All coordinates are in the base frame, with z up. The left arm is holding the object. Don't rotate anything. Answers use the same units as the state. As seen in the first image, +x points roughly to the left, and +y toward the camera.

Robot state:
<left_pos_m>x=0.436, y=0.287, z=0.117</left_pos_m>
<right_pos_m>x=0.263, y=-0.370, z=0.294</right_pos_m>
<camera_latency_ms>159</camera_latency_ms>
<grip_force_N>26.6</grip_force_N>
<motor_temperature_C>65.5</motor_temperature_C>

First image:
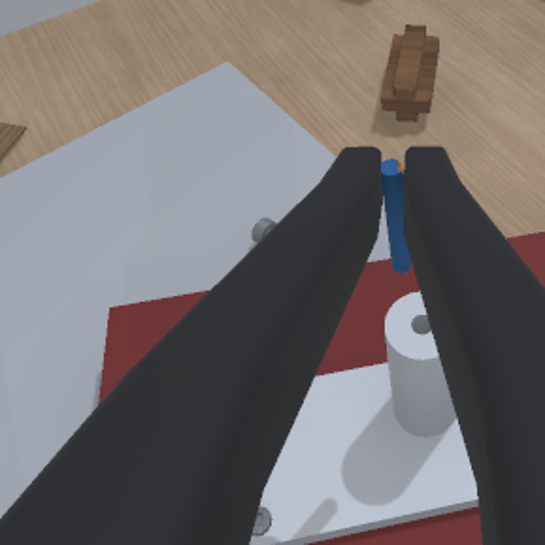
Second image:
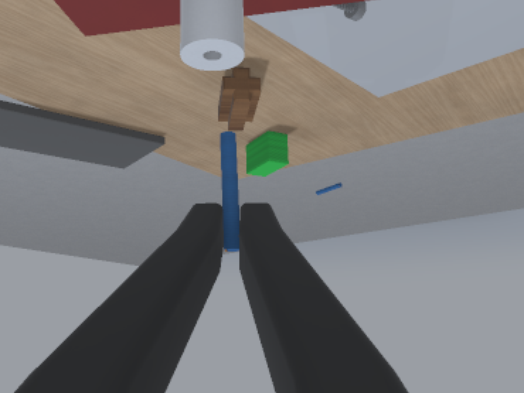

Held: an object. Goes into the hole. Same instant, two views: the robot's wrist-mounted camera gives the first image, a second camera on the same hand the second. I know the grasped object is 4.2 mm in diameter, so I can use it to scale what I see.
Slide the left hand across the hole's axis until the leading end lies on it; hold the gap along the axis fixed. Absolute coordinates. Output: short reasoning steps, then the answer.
Now at x=0.436, y=0.287, z=0.117
Move by x=-0.004, y=0.000, z=0.000
x: 0.436 - 0.004 = 0.432
y: 0.287 + 0.000 = 0.287
z: 0.117 + 0.000 = 0.117
=> x=0.432, y=0.287, z=0.117
